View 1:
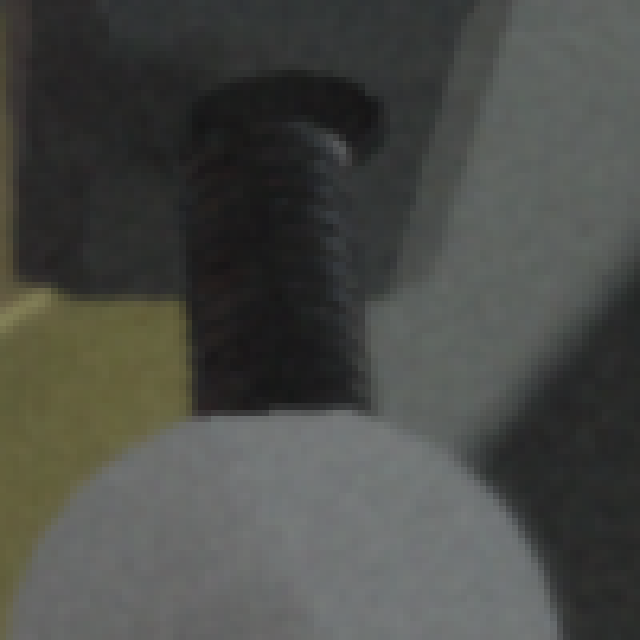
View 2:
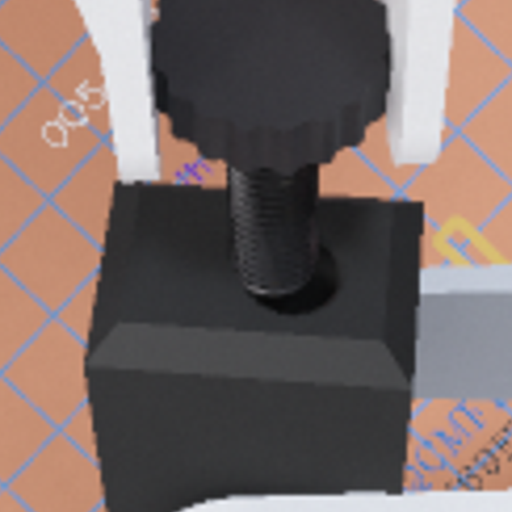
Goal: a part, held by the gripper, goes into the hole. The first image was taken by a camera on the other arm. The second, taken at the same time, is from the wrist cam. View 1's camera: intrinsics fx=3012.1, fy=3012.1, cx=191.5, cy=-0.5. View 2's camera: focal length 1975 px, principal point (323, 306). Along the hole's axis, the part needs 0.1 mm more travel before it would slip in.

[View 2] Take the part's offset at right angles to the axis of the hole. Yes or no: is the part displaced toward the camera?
No

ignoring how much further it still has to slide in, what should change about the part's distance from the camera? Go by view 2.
make it closer

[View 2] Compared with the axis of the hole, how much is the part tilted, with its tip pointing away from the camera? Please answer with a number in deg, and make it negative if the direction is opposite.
0

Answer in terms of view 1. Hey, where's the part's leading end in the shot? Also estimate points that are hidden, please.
(261, 159)

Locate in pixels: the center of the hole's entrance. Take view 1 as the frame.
(282, 132)

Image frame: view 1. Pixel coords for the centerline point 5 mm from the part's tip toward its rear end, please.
(272, 288)

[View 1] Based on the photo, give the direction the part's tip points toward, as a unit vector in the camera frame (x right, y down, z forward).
[-0.06, -0.81, 0.58]

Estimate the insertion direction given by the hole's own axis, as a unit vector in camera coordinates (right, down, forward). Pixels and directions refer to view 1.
[-0.06, -0.81, 0.58]

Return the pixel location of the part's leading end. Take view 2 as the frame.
(272, 262)

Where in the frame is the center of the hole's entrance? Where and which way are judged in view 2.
(293, 271)

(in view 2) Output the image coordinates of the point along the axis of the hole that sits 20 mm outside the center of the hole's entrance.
(294, 78)

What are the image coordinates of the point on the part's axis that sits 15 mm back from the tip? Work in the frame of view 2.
(271, 121)

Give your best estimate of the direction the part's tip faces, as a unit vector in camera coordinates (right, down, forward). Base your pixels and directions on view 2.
[-0.02, 0.56, 0.83]

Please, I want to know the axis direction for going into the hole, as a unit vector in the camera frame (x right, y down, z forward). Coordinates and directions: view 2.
[-0.02, 0.56, 0.83]

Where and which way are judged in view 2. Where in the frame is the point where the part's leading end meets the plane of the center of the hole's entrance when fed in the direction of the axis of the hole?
(272, 263)

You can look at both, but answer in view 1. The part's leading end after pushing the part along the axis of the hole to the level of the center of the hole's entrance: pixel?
(261, 155)

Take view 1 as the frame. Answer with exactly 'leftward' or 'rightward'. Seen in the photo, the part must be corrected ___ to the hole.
rightward

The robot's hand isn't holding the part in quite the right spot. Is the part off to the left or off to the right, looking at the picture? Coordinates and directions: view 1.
It's off to the left.
